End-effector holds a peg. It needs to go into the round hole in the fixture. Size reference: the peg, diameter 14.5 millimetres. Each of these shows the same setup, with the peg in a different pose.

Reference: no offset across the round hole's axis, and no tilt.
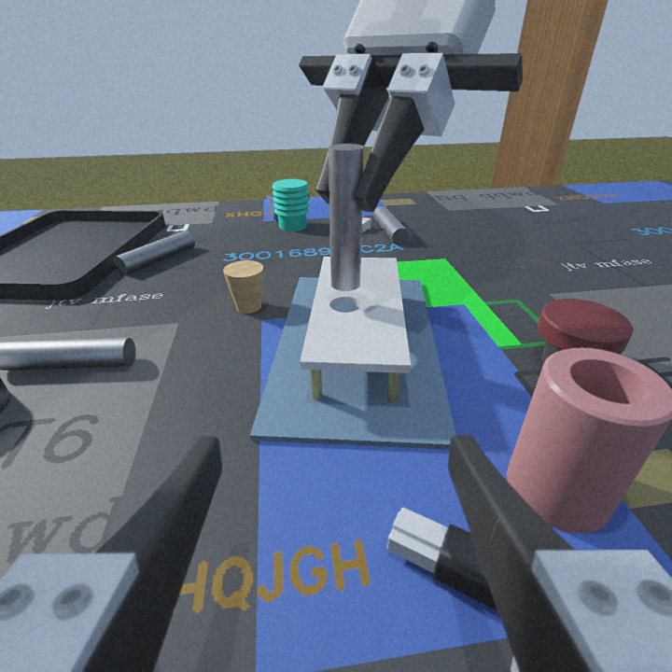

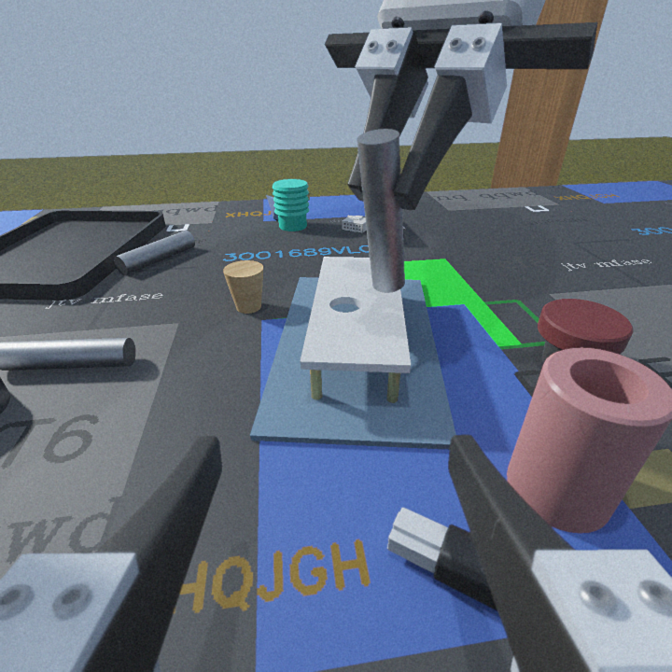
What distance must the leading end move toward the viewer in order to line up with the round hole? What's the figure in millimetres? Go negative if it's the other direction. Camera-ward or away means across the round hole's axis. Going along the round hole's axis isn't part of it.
-14.9
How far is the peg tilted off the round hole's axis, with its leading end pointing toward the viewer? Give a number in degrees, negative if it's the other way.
-10
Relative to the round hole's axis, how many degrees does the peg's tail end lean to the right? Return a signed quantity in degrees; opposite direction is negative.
-7
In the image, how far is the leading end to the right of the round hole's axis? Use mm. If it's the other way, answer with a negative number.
+20.0

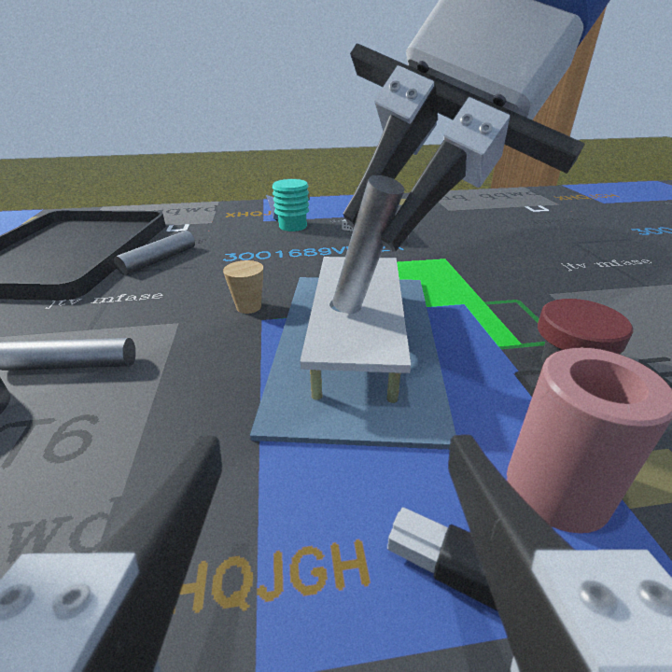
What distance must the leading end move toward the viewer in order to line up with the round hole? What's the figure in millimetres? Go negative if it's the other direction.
-5.4
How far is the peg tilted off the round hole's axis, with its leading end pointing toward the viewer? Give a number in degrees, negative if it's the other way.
-11
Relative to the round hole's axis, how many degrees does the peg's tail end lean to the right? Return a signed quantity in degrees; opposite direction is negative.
+14
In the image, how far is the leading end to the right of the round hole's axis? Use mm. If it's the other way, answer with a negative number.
+0.7

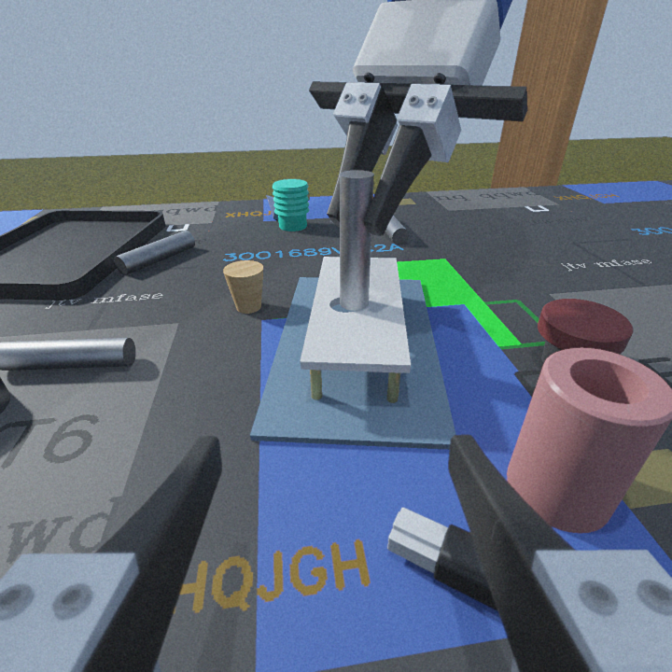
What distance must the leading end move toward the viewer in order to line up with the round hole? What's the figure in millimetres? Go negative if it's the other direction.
0.0
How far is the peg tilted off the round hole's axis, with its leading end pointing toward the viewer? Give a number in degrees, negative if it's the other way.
0
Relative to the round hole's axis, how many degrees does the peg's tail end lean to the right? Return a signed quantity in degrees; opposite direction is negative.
0
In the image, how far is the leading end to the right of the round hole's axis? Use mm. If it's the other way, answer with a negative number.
+4.4

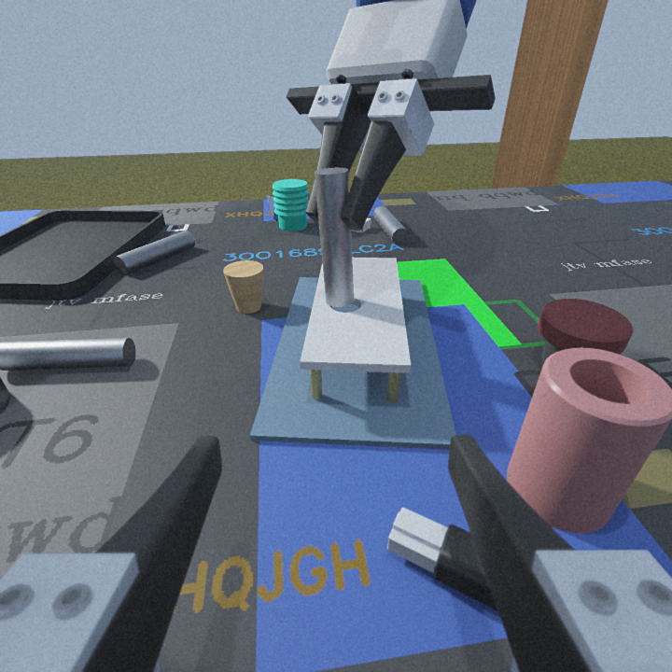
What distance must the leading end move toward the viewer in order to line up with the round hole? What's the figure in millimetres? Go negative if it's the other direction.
+2.1
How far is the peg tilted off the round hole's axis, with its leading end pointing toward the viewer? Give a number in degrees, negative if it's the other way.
+2
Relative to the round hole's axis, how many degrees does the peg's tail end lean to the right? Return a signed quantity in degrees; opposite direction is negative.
-3
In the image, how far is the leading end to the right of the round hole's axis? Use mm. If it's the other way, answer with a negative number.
-2.8

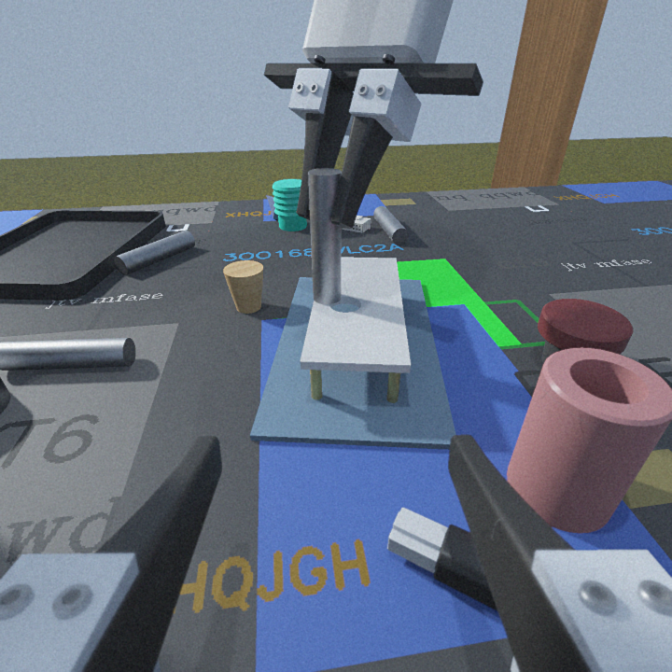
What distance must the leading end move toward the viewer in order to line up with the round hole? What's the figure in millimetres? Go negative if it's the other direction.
+6.7
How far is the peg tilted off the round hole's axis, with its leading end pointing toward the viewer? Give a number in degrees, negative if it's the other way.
0
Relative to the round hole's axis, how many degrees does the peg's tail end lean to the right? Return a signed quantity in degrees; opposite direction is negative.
0
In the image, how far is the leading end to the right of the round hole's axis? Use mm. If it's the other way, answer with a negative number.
-9.3

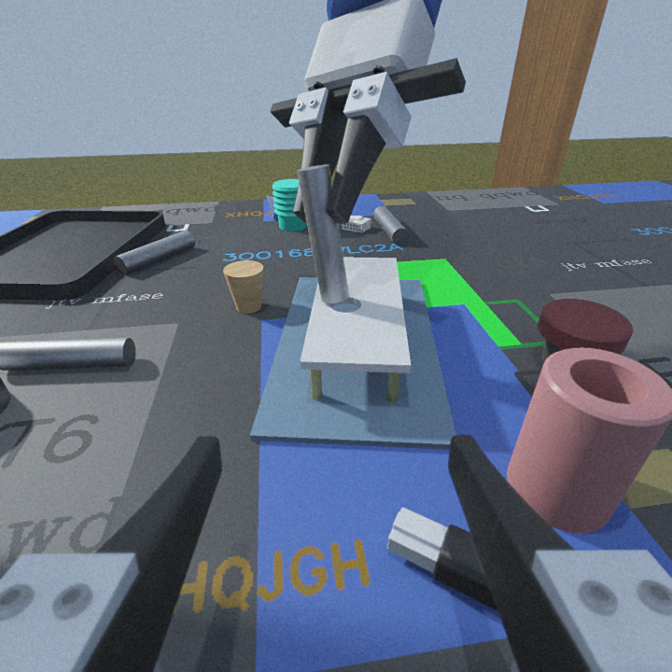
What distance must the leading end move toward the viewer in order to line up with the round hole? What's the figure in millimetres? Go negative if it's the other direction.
+3.0
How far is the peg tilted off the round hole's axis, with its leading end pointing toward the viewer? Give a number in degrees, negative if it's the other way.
+7
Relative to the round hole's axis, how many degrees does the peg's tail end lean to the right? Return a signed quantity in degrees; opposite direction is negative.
-9
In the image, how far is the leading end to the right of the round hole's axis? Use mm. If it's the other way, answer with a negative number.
-5.1

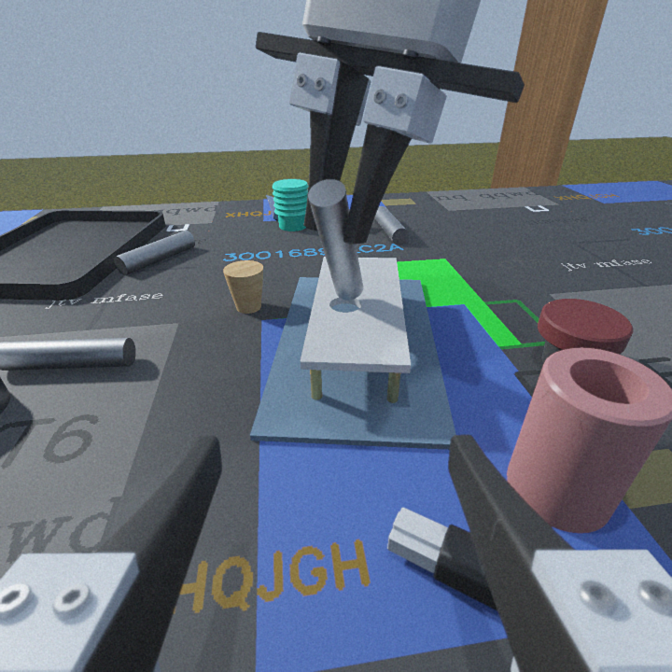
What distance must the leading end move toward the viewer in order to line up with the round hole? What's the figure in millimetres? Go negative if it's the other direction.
+5.7
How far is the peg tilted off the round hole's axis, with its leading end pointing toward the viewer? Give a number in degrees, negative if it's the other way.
-27
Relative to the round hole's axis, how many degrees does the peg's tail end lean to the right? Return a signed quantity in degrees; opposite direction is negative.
-8
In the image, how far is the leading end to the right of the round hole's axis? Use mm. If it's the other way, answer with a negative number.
+1.9
